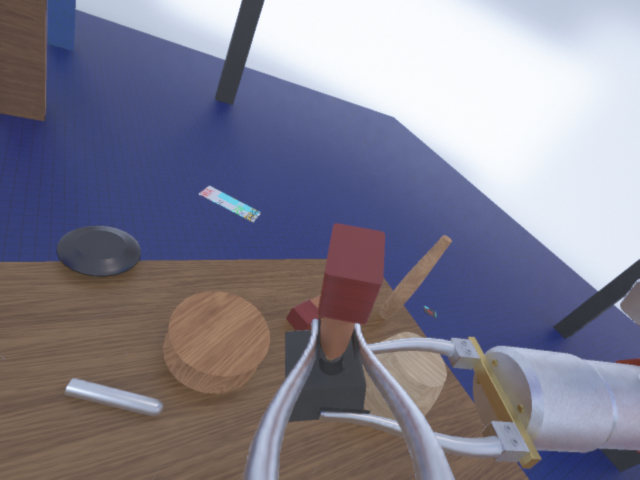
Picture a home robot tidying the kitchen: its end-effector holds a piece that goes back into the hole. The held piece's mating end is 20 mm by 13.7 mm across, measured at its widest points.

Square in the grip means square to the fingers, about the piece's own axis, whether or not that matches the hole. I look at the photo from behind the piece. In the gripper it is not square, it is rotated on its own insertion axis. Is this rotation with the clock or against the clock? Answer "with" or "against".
with
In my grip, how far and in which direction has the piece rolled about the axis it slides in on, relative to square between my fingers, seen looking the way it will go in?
8.4° clockwise
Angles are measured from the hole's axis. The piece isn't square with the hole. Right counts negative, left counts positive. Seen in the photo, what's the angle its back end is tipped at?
-6.4°
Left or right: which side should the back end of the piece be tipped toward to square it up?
Left
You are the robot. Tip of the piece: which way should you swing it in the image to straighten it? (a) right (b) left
a
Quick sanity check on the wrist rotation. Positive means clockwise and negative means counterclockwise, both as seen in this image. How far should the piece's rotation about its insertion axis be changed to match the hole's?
-12.9°
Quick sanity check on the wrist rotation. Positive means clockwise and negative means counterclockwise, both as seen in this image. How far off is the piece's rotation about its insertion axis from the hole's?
12.9°
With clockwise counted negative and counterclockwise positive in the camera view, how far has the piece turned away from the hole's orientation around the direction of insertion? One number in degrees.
-12.9°
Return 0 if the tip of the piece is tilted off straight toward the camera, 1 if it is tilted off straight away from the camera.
1
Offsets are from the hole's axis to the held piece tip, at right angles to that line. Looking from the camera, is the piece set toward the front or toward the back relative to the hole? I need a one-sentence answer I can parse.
It is set toward the back.
